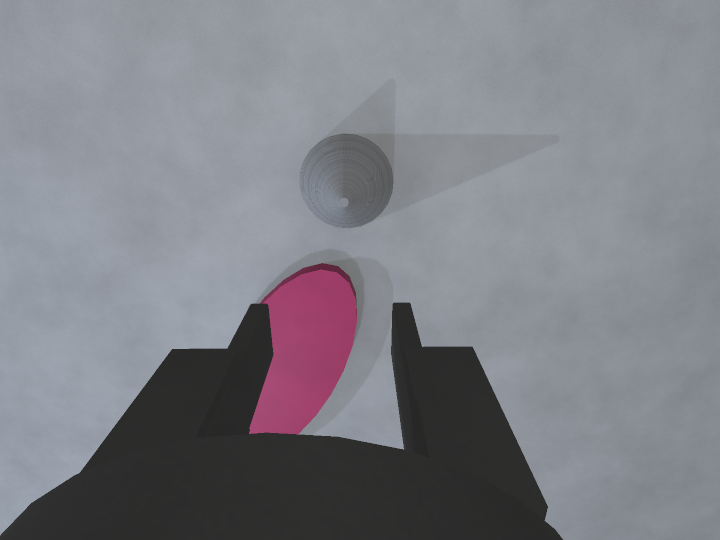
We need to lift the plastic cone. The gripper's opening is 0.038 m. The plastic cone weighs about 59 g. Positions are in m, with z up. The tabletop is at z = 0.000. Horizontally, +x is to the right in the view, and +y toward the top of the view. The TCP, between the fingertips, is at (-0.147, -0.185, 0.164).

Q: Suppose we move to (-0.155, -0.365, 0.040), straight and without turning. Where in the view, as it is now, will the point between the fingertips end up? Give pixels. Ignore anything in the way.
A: (335, 448)

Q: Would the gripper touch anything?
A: No.

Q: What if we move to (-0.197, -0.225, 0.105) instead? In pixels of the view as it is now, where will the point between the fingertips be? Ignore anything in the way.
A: (237, 336)

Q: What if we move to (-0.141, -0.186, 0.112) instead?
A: (352, 267)
